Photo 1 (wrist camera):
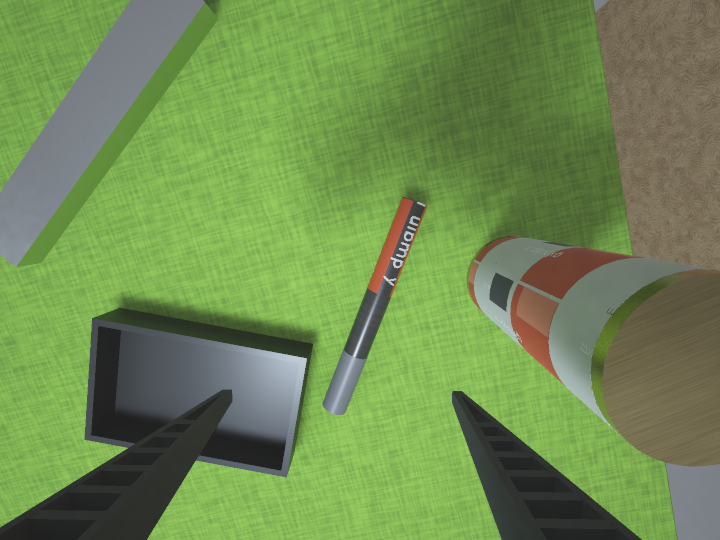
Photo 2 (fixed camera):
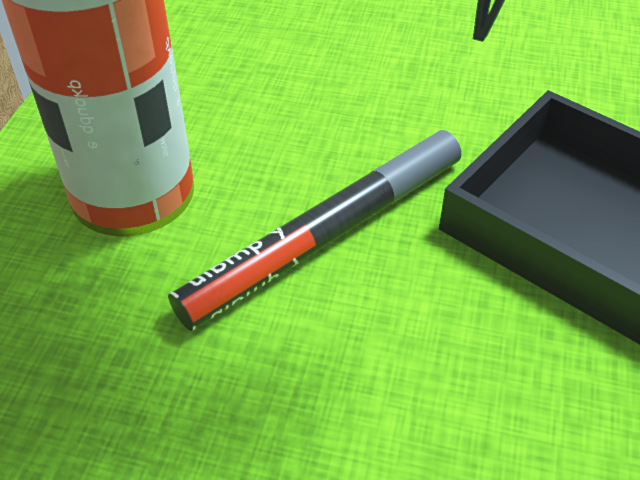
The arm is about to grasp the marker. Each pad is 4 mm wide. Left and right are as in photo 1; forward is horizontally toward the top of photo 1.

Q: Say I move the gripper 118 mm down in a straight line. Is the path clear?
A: No.
